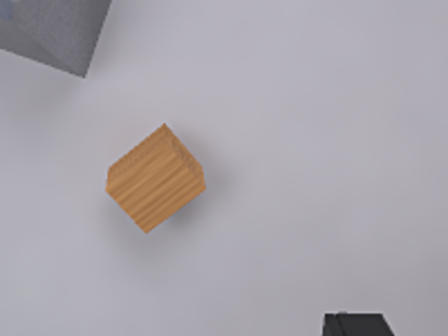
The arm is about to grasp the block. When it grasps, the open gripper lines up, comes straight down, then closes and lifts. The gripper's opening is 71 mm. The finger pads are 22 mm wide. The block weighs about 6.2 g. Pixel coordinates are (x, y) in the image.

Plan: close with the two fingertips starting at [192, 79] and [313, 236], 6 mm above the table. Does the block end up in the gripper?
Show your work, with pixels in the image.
Way in: clear.
Between the pads: nothing. They close 5 mm to the side of it.
Answer: No
